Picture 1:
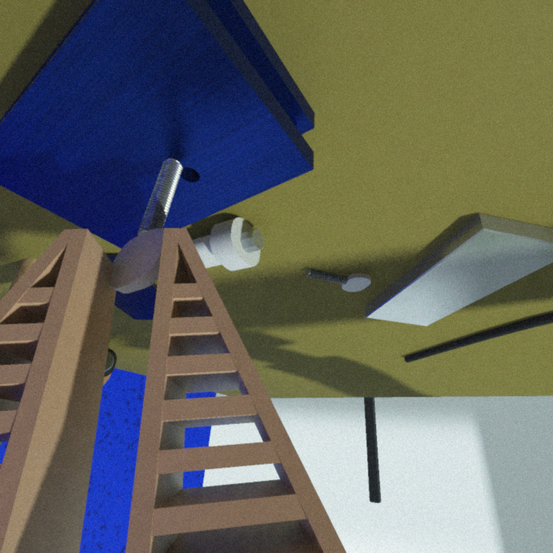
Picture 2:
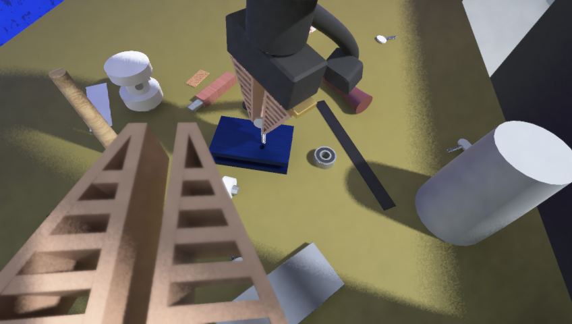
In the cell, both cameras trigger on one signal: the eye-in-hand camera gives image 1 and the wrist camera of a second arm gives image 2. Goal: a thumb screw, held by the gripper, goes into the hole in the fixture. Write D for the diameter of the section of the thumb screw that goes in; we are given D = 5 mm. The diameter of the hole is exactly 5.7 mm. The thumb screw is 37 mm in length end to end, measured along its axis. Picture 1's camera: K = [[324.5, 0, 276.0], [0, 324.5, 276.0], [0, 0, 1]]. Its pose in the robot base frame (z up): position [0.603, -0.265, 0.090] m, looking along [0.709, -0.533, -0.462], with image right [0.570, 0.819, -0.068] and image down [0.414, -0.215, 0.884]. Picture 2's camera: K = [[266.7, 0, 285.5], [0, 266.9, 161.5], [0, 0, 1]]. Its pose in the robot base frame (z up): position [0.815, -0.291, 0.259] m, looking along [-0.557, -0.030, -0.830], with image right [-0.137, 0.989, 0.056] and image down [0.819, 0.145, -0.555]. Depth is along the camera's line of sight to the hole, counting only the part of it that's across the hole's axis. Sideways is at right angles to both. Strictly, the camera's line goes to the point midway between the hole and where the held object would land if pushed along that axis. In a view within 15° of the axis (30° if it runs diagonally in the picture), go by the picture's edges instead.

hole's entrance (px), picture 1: (189, 175)
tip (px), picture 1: (173, 165)
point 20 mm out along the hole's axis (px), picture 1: (174, 233)
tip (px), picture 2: (263, 141)
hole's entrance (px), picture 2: (262, 147)
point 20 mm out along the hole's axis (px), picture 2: (261, 135)
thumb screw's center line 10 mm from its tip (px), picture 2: (263, 135)
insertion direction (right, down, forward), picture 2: [-0.06, 0.56, 0.83]
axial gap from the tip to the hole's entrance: 1.9 mm
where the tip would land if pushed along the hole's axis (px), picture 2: (263, 143)
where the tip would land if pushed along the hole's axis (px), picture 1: (174, 160)
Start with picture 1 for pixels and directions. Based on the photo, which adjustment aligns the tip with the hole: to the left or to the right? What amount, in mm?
right, 4.8 mm
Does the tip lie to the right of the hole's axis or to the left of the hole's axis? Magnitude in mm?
left, 4.8 mm
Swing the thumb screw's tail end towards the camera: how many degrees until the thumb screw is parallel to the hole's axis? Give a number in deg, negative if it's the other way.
-0.4
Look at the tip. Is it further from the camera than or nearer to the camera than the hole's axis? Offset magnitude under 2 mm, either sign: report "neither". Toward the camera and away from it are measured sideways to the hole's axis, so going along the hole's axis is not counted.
nearer
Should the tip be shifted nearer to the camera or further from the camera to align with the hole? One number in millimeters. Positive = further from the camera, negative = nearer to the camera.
3.6
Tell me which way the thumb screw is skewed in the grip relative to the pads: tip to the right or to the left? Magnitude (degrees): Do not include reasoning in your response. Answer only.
right, 9.8 deg
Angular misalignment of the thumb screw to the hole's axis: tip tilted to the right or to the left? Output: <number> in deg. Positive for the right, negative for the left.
1.8
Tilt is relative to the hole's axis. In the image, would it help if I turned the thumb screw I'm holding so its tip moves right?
No
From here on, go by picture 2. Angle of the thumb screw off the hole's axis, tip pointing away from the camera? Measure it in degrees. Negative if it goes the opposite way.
-1.8
